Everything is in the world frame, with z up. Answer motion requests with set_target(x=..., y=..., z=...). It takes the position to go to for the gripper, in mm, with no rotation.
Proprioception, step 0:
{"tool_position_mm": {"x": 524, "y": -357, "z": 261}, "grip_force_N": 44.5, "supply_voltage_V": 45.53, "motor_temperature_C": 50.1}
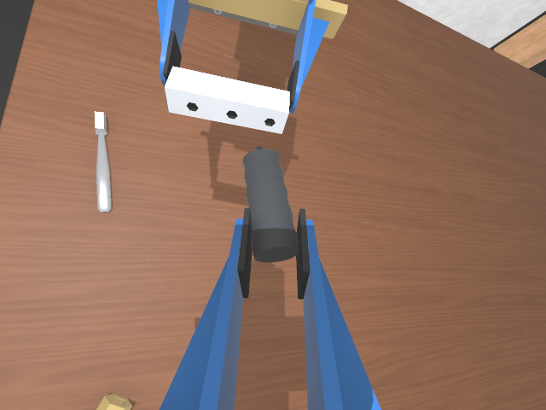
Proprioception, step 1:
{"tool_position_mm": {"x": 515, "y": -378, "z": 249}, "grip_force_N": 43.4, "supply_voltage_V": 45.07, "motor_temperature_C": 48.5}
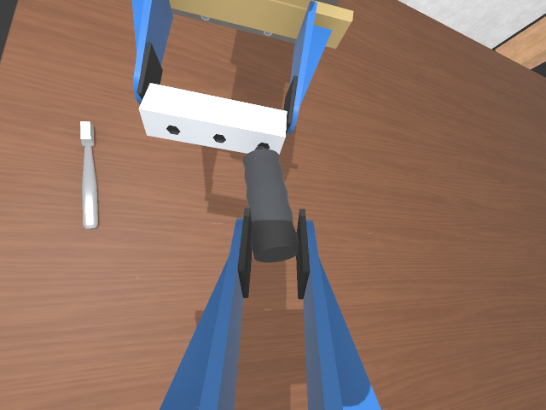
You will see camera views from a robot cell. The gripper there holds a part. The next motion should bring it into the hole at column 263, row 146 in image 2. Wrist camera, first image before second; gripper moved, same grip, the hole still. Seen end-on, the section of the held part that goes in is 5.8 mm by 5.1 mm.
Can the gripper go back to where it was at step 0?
set_target(x=524, y=-357, z=261)
